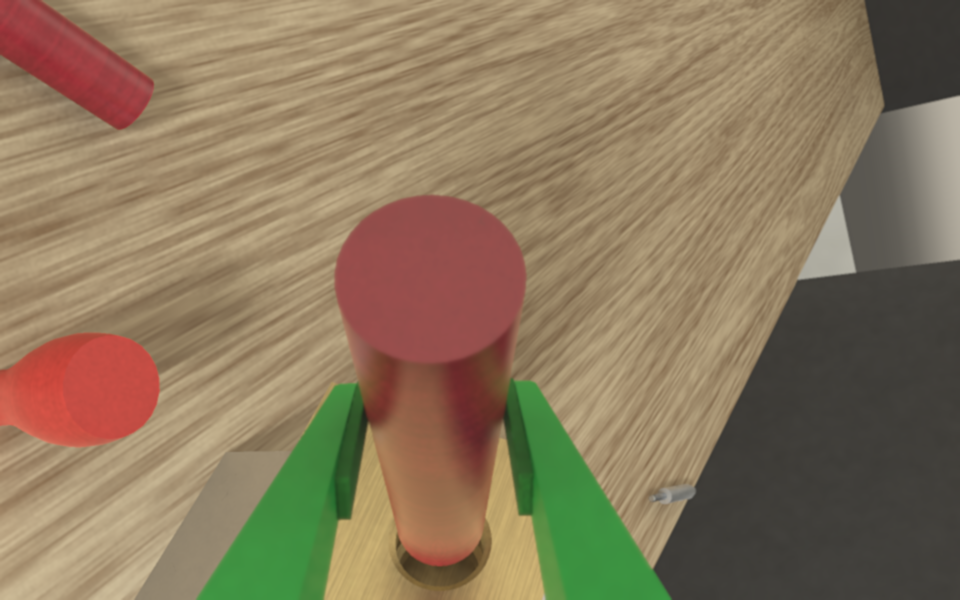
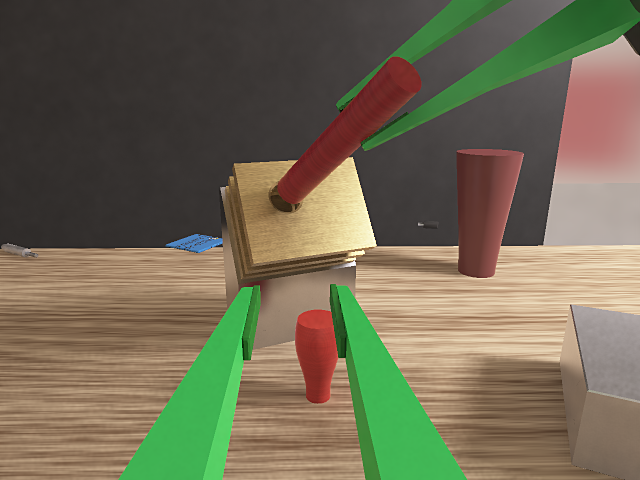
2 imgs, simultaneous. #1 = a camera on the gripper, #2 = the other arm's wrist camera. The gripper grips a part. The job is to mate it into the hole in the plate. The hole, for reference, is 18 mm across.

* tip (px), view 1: (440, 520)
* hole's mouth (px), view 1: (440, 539)
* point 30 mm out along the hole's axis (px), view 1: (443, 467)
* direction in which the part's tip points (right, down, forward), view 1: [-0.03, 0.46, 0.89]
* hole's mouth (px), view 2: (286, 196)
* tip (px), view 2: (290, 190)
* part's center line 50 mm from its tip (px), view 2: (339, 141)
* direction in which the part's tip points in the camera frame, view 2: [-0.50, 0.37, 0.78]
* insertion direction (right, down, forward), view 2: [-0.33, 0.31, 0.89]
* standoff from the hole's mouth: 9.1 mm
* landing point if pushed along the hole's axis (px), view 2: (286, 196)
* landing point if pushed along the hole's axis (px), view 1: (439, 540)

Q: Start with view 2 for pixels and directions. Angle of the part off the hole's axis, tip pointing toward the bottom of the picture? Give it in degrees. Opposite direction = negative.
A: 5

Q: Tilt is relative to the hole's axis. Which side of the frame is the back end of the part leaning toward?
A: Right
